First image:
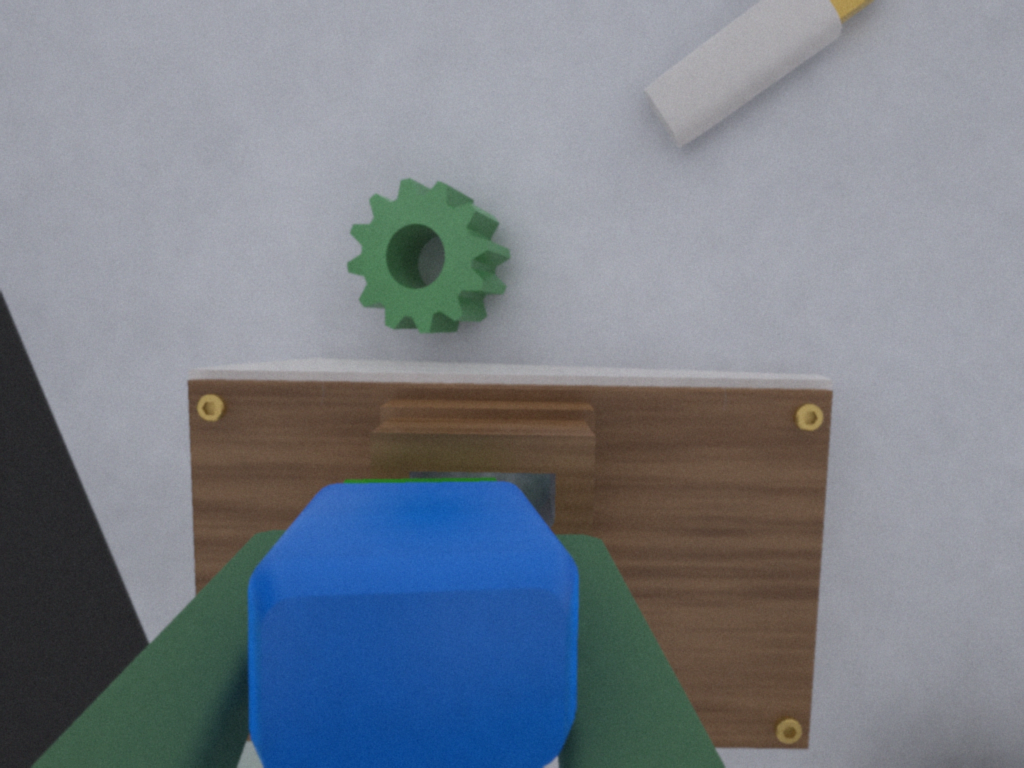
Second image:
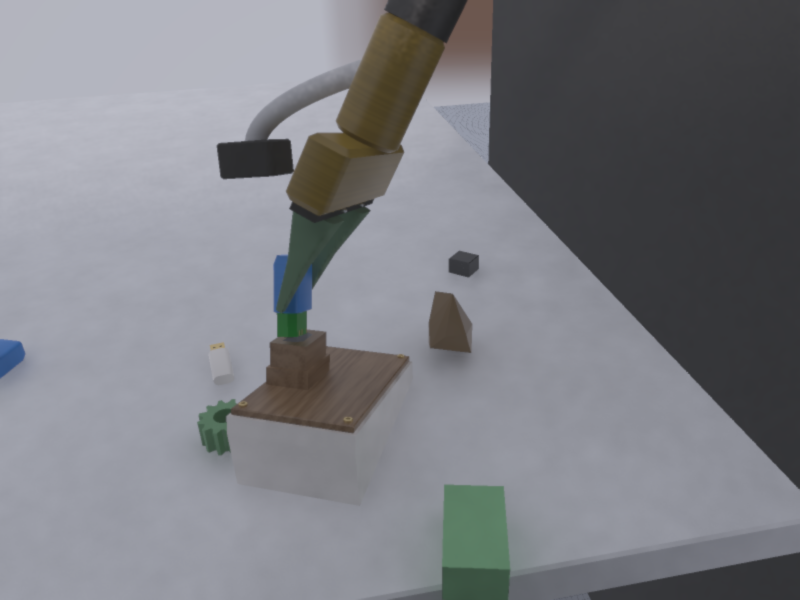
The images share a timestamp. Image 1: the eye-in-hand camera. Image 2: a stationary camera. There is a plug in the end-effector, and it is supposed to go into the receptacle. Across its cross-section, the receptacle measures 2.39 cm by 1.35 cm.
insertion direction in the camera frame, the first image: [0.00, -0.11, 0.99]
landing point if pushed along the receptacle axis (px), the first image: (424, 511)
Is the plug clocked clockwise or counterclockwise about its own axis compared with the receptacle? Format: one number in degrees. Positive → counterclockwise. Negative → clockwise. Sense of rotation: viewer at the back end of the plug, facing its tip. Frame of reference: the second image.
0
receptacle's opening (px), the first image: (482, 512)
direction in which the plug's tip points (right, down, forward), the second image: [-0.01, 0.99, 0.10]
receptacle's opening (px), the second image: (298, 336)
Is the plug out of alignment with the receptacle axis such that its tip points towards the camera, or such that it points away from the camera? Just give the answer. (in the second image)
towards
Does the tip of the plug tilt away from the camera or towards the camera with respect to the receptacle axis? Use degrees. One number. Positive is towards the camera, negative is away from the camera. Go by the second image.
+9
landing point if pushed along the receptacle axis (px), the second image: (293, 340)
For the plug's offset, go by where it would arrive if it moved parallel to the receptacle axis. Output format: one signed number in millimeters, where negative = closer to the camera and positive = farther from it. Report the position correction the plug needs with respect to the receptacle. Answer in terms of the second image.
8.6
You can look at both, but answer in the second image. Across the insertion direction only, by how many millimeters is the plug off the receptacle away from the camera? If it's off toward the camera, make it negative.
-8.6 mm
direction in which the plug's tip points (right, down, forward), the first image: [-0.14, -0.05, 0.99]
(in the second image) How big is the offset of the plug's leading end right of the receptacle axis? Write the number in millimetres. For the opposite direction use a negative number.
-3.8
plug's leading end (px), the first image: (421, 518)
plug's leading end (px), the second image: (293, 334)
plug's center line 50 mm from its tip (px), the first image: (418, 665)
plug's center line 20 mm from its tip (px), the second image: (293, 305)
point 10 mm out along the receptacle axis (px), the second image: (298, 322)
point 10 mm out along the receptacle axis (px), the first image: (478, 532)
